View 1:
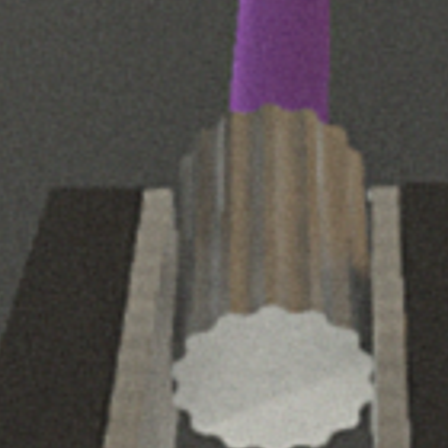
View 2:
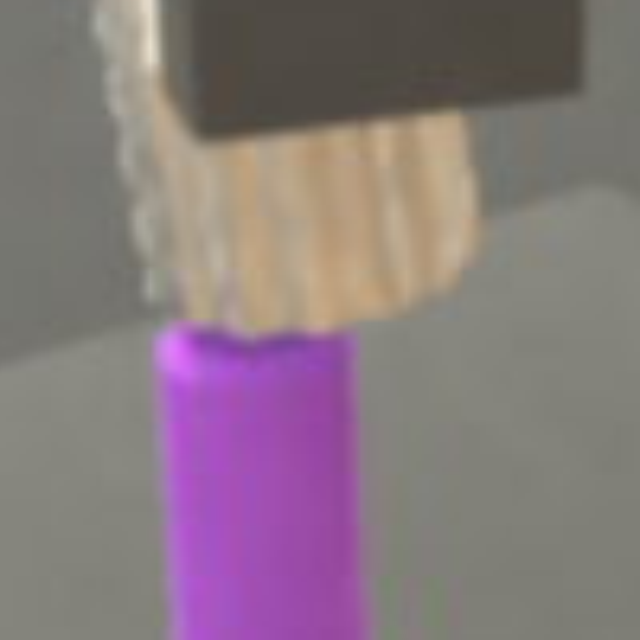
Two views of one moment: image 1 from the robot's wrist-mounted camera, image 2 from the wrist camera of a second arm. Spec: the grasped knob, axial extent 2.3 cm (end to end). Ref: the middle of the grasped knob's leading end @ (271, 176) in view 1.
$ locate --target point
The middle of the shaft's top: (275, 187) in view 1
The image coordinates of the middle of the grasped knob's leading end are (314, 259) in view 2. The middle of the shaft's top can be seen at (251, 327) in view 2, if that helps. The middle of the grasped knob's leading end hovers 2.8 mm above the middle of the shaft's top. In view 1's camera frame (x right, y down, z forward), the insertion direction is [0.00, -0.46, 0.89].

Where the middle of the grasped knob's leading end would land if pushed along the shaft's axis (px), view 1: (272, 157)
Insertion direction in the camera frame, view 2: [0.05, 0.91, 0.42]

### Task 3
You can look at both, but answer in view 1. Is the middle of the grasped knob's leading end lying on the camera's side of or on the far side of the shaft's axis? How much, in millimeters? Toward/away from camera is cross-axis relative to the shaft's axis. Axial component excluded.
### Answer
Camera's side, 3.1 mm

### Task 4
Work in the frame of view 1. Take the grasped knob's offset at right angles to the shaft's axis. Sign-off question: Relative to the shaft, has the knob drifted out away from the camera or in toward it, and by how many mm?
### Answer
In toward the camera, 3.1 mm
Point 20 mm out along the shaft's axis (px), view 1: (266, 339)

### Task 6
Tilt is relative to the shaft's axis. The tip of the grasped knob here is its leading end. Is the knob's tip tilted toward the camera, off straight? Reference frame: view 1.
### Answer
Yes.

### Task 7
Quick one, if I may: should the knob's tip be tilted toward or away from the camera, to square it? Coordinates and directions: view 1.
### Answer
Away

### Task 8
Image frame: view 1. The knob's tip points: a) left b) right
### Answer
a
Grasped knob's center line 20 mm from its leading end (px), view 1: (273, 354)
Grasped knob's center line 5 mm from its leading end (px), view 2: (297, 158)
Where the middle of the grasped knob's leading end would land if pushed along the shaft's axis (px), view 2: (317, 317)

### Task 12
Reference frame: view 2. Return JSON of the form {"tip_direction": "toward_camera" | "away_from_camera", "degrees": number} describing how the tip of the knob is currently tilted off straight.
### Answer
{"tip_direction": "away_from_camera", "degrees": 4}

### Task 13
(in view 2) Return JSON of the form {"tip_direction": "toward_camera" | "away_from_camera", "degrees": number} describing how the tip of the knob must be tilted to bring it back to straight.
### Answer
{"tip_direction": "toward_camera", "degrees": 4}
